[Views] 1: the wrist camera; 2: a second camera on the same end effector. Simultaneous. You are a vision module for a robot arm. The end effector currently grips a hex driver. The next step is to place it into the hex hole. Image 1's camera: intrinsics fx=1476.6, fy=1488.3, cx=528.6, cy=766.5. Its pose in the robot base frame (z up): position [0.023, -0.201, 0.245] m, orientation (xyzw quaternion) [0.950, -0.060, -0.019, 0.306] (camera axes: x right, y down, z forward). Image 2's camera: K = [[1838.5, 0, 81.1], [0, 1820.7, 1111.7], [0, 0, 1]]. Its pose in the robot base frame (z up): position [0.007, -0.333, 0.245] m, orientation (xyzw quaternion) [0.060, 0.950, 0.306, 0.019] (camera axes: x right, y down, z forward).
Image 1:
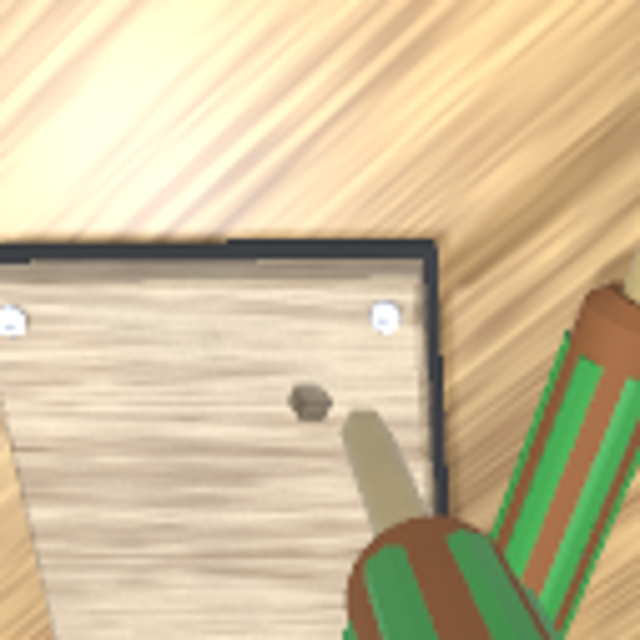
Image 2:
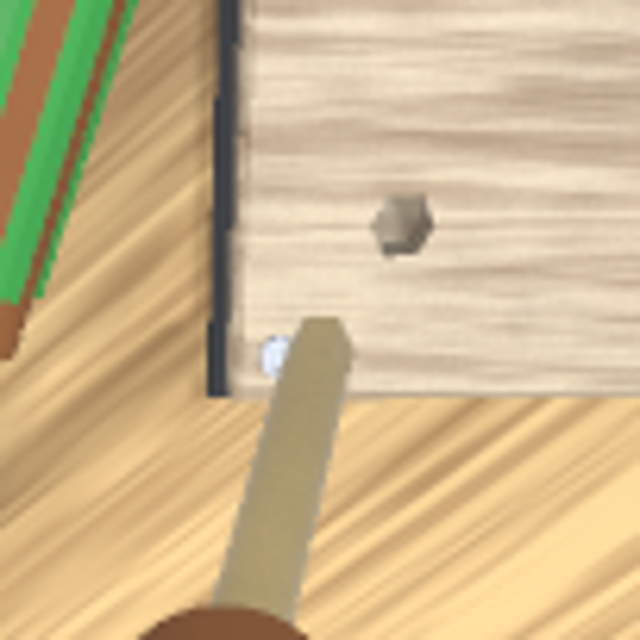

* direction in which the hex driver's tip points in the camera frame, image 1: [-0.19, -0.44, 0.88]
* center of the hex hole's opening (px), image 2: (402, 225)
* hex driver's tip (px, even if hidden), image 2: (321, 345)
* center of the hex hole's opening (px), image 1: (310, 402)
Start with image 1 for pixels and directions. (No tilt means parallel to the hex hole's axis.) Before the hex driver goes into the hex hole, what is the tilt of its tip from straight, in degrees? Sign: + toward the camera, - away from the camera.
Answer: -12°
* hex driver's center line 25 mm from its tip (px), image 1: (382, 476)
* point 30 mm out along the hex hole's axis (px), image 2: (445, 280)
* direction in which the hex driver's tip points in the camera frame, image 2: [0.19, -0.69, 0.70]
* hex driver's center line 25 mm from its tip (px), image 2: (294, 449)
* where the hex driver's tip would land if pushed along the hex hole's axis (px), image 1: (379, 361)
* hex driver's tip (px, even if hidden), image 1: (364, 429)
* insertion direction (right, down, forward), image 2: [0.00, -0.58, 0.81]
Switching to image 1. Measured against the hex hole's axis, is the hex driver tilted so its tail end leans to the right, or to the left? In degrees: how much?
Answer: 8 degrees right
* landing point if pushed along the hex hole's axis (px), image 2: (296, 289)
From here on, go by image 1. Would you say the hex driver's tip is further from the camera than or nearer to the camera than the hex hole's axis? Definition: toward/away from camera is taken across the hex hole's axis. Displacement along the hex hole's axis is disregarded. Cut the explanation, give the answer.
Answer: nearer
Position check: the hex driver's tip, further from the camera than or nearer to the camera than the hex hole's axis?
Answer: nearer
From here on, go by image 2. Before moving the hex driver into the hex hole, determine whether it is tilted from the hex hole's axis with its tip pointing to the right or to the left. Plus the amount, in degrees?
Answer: 11 degrees right
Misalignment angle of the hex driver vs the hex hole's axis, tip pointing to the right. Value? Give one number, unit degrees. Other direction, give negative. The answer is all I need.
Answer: +11
